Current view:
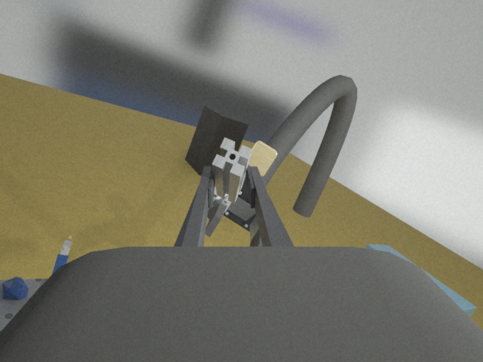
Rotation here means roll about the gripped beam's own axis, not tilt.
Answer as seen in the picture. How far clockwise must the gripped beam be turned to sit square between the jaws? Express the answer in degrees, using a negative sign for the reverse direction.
-24
